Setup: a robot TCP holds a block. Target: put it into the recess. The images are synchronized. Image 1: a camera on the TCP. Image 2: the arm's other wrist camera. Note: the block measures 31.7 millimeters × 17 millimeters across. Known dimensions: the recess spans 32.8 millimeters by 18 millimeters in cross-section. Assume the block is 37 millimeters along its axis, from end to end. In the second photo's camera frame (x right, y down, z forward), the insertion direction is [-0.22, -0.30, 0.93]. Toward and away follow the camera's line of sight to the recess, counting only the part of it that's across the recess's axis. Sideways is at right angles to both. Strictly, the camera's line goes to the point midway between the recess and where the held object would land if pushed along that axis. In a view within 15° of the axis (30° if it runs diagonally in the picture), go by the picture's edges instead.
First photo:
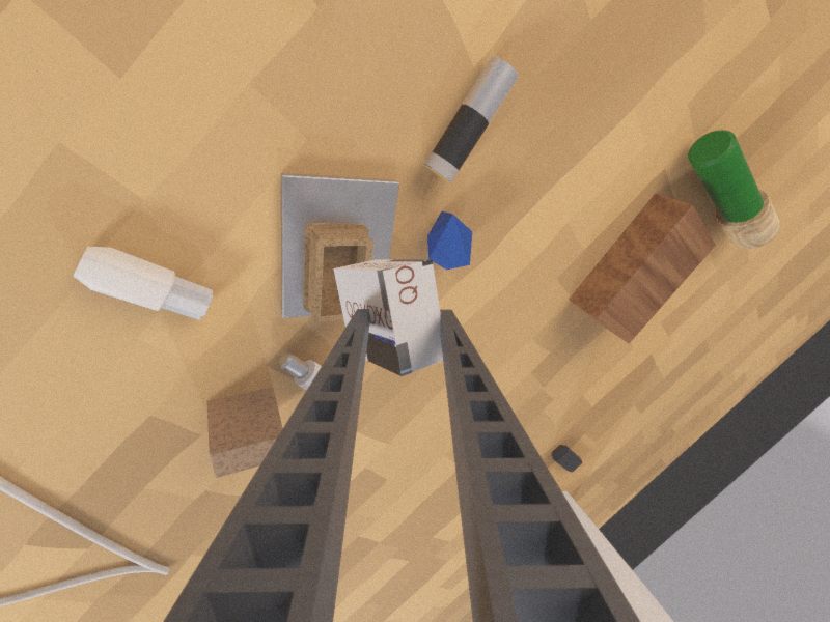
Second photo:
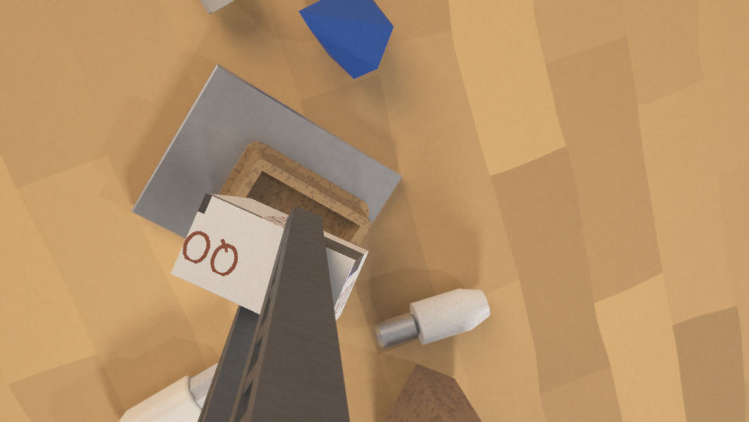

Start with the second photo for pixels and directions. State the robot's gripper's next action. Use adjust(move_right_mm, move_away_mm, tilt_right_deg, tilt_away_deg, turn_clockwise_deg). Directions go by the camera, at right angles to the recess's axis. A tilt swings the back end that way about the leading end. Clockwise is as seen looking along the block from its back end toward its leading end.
adjust(2.7, 2.4, 10, 22, 8)

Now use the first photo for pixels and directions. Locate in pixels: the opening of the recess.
[343, 281]

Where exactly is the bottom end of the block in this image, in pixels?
[363, 306]

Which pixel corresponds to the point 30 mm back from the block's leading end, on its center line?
[404, 315]

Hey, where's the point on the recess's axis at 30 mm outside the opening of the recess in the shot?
[365, 317]

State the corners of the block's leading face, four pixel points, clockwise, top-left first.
[333, 268], [375, 259], [390, 340], [350, 353]

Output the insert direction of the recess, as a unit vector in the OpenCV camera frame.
[-0.41, -0.50, 0.77]

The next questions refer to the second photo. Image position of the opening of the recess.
[296, 225]

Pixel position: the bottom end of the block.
[295, 256]

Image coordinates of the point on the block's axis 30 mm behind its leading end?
[270, 264]

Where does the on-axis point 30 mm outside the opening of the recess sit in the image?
[310, 264]

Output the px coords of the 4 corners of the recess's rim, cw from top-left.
[262, 170], [360, 226], [327, 277], [228, 225]

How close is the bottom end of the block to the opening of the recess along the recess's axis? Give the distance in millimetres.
27.8 mm

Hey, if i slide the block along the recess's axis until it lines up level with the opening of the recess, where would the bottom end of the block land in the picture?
[284, 221]

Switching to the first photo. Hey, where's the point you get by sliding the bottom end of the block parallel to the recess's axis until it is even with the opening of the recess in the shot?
[342, 274]
